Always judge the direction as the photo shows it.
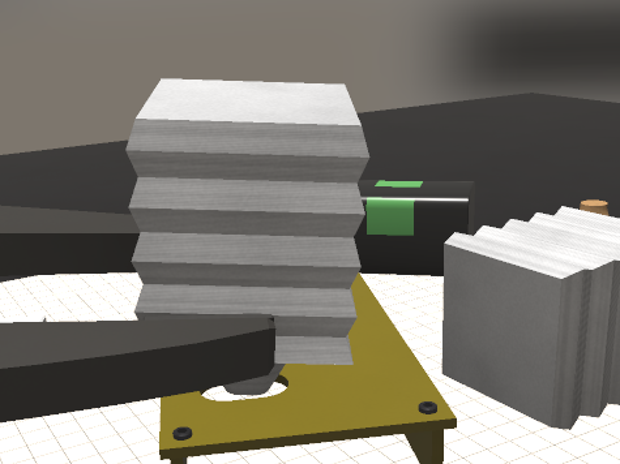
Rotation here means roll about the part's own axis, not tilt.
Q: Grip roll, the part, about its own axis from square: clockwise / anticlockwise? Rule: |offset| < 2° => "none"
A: clockwise
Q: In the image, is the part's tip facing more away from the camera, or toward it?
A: away
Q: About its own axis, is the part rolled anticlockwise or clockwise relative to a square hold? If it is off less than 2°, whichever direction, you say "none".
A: clockwise
